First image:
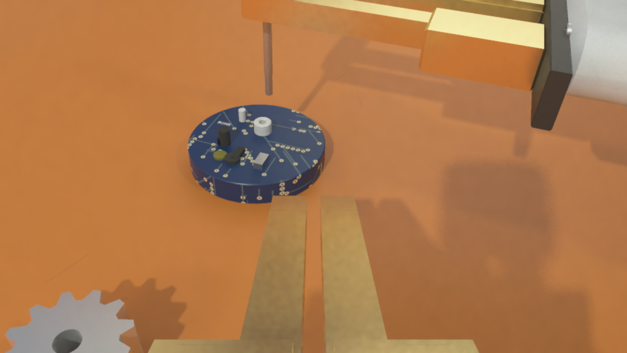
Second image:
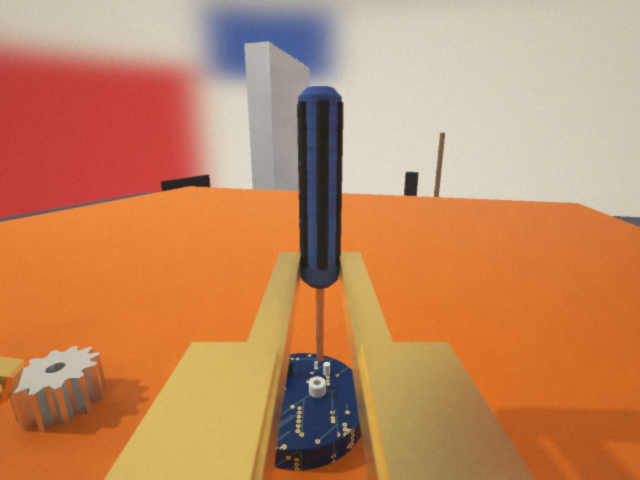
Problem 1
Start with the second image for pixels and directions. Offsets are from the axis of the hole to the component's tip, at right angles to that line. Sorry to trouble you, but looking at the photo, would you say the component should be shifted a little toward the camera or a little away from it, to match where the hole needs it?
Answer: away

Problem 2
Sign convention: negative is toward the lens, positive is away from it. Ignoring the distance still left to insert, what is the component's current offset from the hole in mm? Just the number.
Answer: -2.9

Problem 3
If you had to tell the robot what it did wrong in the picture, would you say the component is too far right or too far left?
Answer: I'd say it's too far right.
